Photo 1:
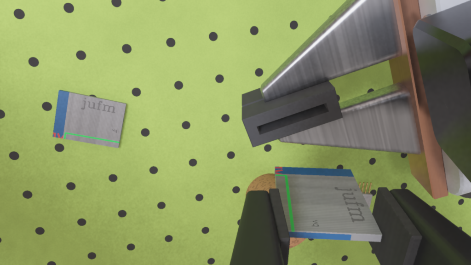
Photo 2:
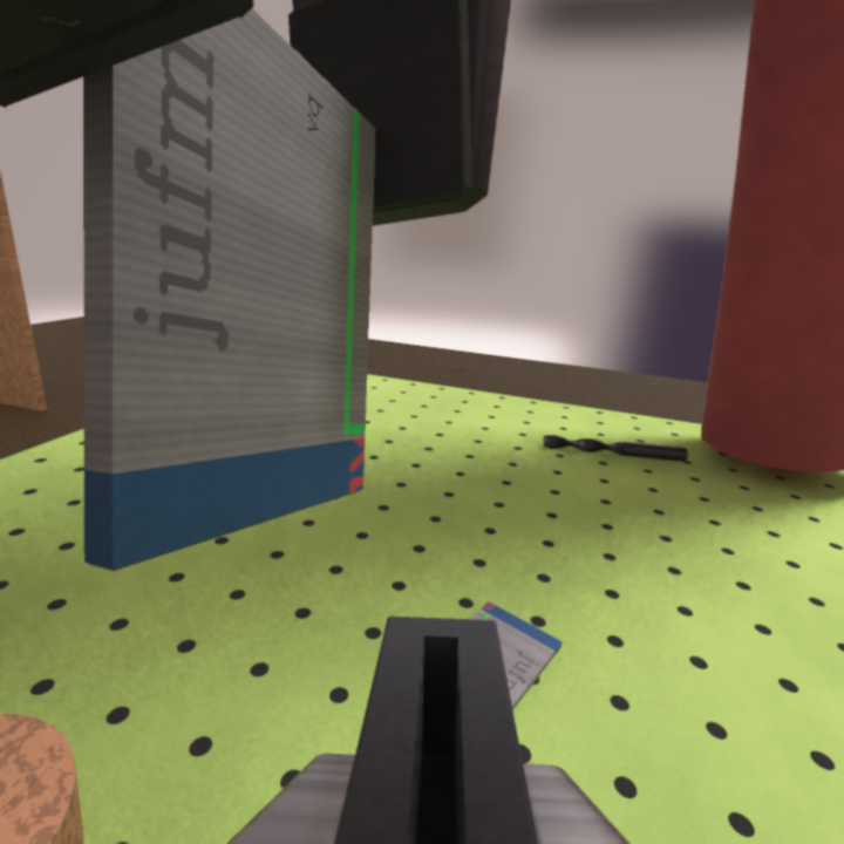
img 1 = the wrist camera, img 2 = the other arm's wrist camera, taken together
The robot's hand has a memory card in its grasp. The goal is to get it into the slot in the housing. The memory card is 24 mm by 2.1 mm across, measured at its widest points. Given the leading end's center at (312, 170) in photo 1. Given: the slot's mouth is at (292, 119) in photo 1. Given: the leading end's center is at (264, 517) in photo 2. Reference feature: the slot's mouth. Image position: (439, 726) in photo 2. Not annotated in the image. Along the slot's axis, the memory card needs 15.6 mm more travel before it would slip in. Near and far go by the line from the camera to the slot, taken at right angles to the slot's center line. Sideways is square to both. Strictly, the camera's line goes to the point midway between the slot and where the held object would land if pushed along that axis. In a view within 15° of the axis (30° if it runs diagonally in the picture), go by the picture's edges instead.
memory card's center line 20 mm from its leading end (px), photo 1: (322, 206)
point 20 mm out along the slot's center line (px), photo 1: (301, 143)
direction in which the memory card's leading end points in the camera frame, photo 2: [-0.04, 1.00, 0.07]
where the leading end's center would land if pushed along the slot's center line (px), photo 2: (267, 723)
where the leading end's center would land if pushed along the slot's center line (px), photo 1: (304, 149)
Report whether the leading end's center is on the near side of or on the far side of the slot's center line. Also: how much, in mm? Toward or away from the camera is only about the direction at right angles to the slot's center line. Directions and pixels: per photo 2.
2 mm to the far side
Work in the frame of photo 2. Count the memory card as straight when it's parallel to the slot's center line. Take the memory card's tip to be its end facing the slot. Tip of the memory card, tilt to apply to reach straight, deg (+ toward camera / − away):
-2°
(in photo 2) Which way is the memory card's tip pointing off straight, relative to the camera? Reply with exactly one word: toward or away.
toward
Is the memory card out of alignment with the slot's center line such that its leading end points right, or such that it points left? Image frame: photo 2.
left
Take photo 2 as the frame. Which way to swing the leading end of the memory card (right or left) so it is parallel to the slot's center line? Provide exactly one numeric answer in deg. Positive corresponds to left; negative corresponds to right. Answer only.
-2
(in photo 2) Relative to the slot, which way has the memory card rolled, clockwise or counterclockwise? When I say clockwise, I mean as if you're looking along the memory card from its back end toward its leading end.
clockwise
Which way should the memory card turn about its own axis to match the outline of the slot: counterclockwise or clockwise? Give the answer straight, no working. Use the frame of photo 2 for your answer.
counterclockwise
